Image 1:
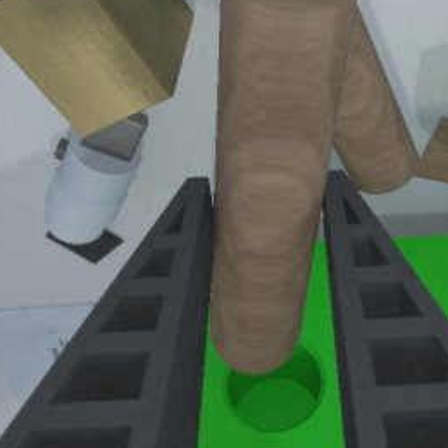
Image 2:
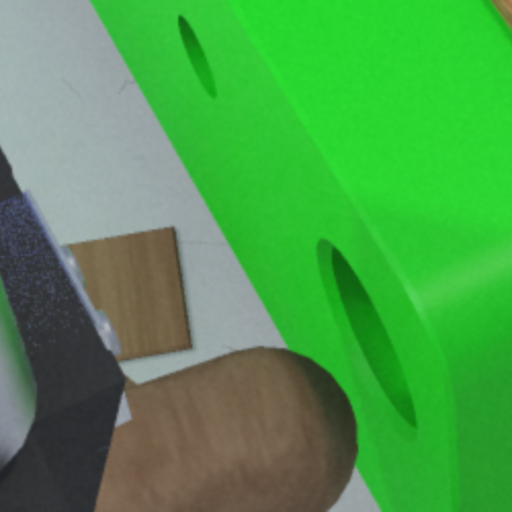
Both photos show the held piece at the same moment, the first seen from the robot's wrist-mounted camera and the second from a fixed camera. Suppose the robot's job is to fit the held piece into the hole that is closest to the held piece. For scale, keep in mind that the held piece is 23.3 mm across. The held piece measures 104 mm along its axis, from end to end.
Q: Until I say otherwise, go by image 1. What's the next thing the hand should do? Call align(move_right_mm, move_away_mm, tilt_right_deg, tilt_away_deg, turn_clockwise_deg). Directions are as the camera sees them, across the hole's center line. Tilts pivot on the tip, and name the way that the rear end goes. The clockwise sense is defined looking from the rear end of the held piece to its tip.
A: align(4.9, -5.3, -7, 0, 0)
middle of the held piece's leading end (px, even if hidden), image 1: [253, 350]
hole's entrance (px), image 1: [274, 377]
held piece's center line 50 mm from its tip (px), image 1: [266, 214]
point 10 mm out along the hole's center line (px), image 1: [272, 355]
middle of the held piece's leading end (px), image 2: [351, 410]
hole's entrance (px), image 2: [365, 340]
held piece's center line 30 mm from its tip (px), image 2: [118, 492]
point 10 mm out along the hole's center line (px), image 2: [293, 374]
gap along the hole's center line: 0.50 cm
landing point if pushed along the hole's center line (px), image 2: [387, 393]
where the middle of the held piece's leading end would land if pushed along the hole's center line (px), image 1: [254, 361]

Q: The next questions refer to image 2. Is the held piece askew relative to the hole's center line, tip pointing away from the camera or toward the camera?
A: toward

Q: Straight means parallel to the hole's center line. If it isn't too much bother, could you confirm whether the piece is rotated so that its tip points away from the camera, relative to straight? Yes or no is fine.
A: No
